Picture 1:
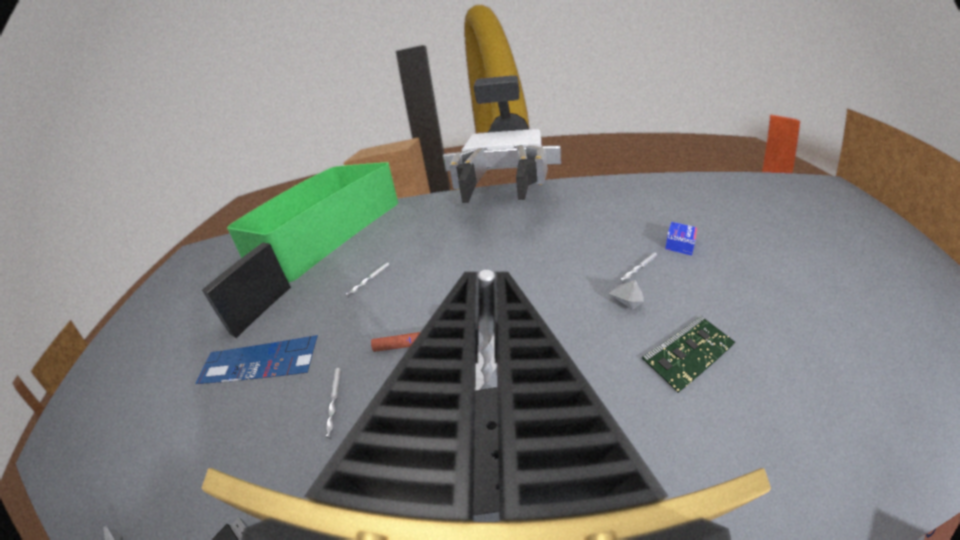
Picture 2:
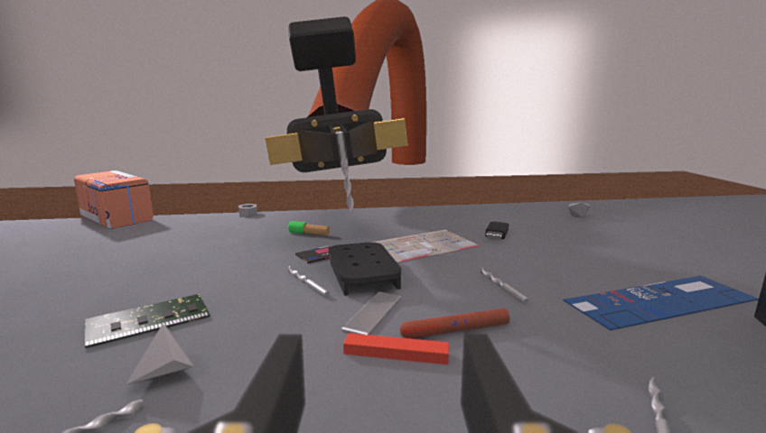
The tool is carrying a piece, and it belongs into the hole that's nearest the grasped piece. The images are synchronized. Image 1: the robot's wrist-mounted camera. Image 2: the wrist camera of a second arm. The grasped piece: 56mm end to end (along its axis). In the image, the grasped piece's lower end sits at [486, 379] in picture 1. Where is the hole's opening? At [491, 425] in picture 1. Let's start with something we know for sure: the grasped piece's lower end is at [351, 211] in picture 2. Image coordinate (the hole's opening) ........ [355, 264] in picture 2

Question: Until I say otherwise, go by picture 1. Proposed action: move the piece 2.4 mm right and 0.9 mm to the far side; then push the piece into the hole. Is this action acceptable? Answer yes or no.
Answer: No. That move goes the wrong way. Tilt the piece's top 6.4 deg left and 5.1 deg to the far side, pivoting on its lower end. Move the piece 2.4 mm left and 0.9 mm to the far side. Then guide it straight in.
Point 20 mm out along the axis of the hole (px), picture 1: [486, 404]
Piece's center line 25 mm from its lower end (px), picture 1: [486, 340]
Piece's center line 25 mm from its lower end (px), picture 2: [346, 176]
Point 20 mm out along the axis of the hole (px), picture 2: [355, 238]
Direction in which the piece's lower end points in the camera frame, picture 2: [0.13, 0.96, 0.23]
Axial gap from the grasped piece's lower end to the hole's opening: 40.6 mm
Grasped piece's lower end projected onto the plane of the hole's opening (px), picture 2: [352, 264]
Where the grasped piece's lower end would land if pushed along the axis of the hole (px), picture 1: [496, 425]
